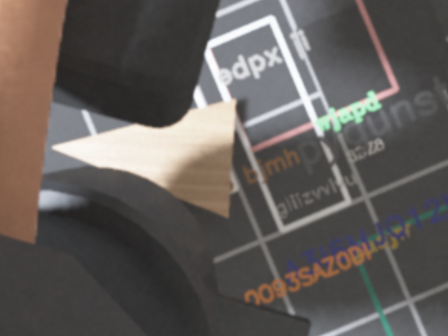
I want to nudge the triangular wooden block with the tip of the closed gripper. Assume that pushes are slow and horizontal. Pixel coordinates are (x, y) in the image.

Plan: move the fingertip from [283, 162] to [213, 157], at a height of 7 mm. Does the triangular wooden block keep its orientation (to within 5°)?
Yes
